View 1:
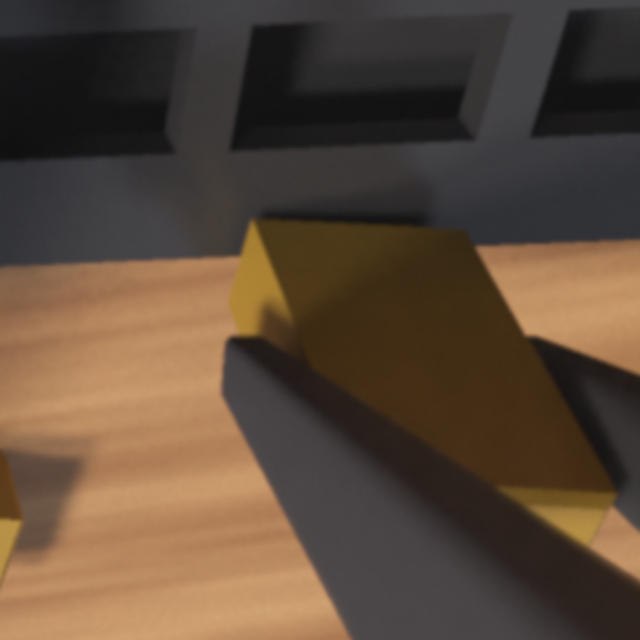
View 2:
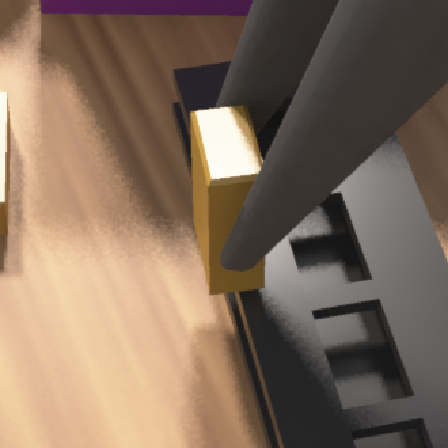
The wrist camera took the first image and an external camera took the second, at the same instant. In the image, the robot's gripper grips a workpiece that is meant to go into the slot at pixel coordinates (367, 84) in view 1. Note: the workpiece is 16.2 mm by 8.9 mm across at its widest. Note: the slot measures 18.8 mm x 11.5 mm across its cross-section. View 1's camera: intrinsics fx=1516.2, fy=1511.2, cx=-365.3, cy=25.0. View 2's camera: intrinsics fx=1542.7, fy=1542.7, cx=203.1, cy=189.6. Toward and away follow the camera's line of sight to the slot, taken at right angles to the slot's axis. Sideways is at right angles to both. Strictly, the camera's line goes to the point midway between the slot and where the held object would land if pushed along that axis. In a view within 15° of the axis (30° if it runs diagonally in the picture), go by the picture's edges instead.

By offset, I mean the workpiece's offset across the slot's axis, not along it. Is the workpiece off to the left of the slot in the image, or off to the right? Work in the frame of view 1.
It's off to the left.

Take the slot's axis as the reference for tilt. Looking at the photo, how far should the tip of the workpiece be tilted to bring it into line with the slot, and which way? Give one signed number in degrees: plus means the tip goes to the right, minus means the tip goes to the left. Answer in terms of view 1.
-5°

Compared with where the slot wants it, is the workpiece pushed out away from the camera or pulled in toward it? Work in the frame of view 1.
Pushed out

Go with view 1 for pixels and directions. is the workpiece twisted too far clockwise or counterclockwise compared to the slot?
clockwise
